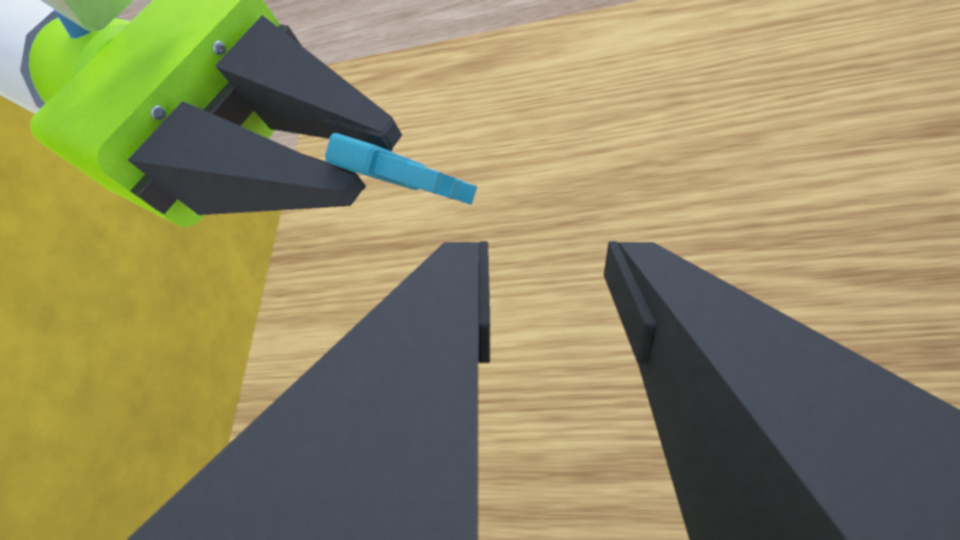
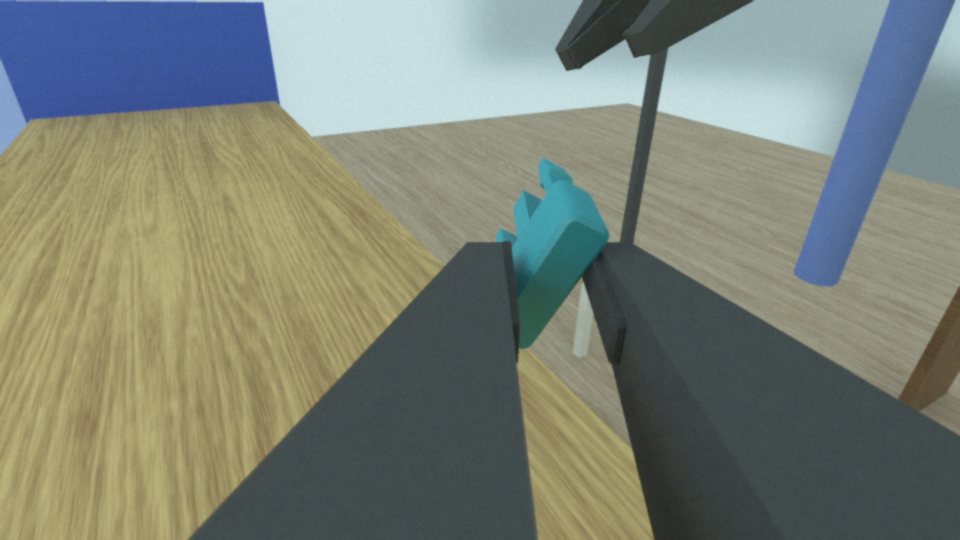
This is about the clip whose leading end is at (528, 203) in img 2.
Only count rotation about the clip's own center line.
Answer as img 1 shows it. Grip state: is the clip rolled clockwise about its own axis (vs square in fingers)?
No
